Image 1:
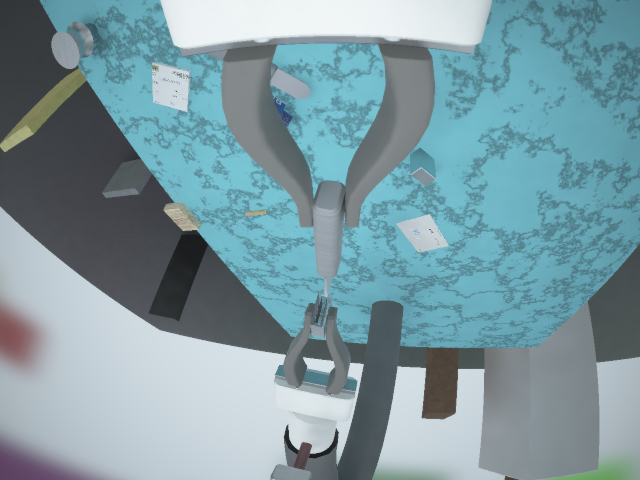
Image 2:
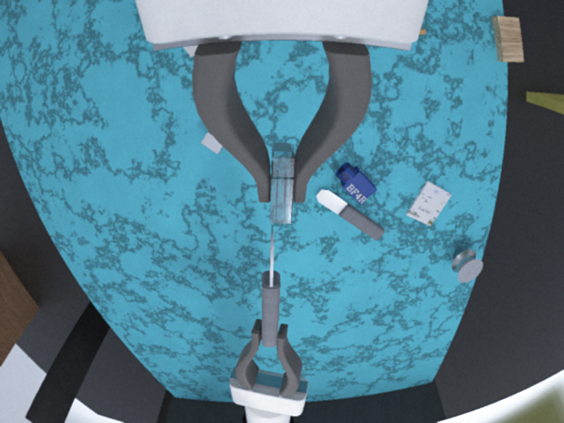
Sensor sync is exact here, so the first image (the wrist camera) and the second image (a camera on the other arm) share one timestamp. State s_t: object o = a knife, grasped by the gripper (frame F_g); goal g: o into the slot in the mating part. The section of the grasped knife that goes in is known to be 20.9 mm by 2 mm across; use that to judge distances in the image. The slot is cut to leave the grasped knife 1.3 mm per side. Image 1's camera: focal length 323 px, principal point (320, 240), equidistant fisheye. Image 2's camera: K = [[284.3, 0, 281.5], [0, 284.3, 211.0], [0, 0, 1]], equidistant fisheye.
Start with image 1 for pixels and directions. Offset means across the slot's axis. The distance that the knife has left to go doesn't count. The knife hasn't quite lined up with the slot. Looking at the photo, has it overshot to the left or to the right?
It has overshot to the right.
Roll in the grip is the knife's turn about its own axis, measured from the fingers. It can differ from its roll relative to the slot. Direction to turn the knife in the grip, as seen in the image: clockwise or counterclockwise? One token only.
counterclockwise
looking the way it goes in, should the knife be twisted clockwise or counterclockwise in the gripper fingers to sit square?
counterclockwise
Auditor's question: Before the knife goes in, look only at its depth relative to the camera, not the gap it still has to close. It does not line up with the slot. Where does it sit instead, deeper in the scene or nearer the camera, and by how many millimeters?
Deeper in the scene, 10.8 mm
